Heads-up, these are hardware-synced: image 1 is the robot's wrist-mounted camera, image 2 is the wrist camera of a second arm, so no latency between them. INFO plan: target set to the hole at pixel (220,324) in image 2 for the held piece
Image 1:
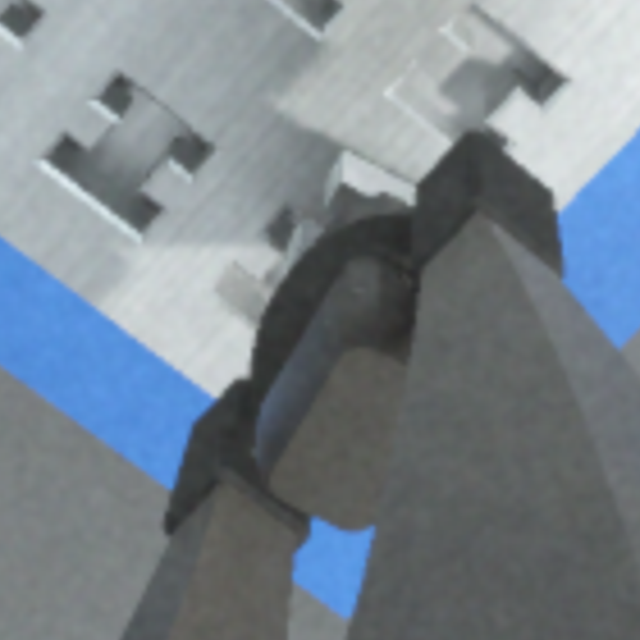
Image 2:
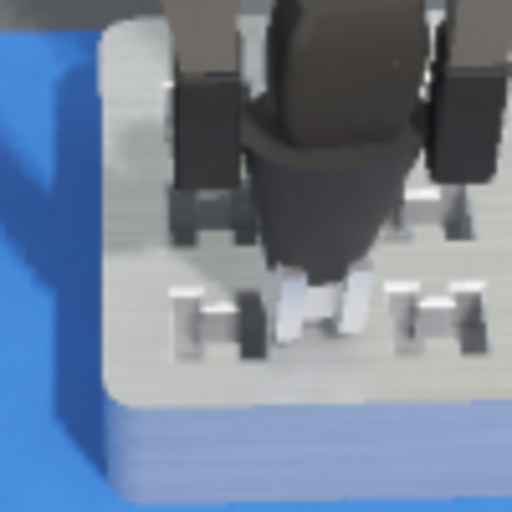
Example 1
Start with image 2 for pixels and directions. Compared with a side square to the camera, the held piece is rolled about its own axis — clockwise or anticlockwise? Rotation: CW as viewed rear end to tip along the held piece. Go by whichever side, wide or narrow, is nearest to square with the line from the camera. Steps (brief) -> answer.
Across its tip, its midline runs from (266, 310) to (349, 301)
Square to the camera, that would run from (265, 300) to (350, 311)
So it's rolled about 20° anticlockwise
Answer: anticlockwise

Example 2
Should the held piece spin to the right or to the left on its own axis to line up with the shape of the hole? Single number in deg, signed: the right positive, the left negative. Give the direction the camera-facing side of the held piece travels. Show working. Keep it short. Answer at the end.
Across its tip, its midline runs from (266, 310) to (349, 301)
Matched to the hole, that would run from (264, 305) to (350, 306)
So it's rolled about 11° to the right
Answer: -11

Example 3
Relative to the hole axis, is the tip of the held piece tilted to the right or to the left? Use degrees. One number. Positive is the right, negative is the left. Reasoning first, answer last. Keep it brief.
Tip at (307, 306)
30 mm back along its center line: (336, 114)
If it were straight, that would be at (321, 114)
The difference has a component of 15.3 px to the right
At about 8.37 px/mm, that's 15.3 / 8.37 = 1.8 mm
Its rear end leans asin(1.8 / 30) = 3° that way, so its tip points to the left
Answer: -3

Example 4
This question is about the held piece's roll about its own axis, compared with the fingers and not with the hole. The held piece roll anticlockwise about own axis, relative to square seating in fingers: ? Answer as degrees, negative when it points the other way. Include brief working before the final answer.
Across its tip, its midline runs from (266, 310) to (349, 301)
Square in the fingers, that would run from (264, 305) to (350, 306)
So it's rolled about 11° anticlockwise
Answer: 11

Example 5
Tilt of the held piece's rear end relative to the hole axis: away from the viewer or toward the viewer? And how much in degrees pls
0°
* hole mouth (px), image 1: (295, 286)
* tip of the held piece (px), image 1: (367, 224)
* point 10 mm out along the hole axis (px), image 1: (285, 329)
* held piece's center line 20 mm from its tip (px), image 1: (364, 300)
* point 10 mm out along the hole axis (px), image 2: (221, 266)
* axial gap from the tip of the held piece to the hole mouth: 3.2 mm
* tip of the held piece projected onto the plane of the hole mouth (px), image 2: (306, 324)
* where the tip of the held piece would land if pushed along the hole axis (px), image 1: (369, 212)
